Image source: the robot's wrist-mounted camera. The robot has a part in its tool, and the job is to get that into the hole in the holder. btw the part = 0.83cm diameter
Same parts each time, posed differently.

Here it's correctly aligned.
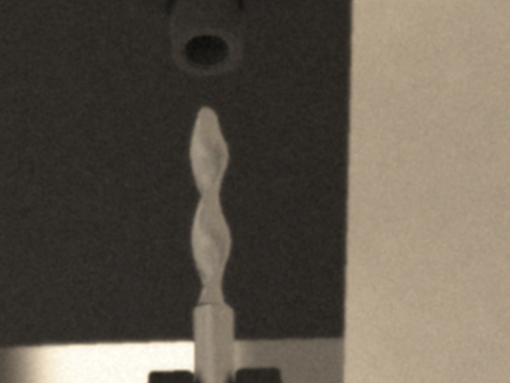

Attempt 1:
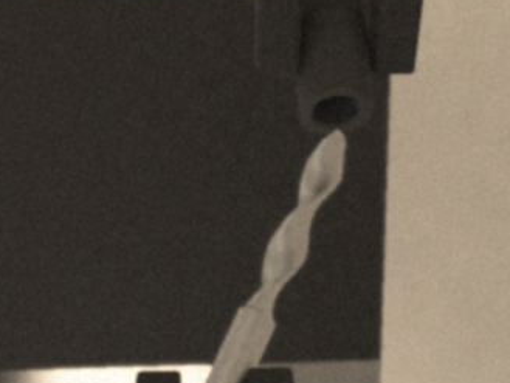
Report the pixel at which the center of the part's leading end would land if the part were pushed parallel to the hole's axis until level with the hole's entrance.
(335, 119)

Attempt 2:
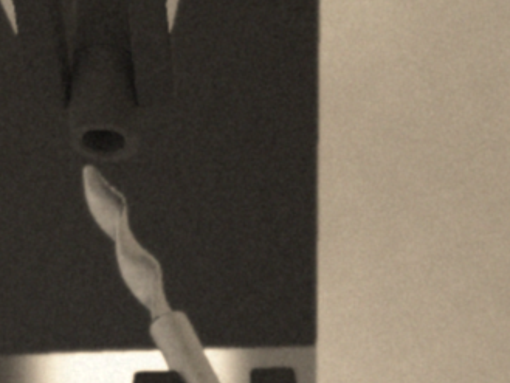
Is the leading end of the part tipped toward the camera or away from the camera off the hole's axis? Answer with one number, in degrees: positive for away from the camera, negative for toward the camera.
+18
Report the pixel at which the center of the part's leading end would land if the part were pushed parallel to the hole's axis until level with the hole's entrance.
(94, 143)
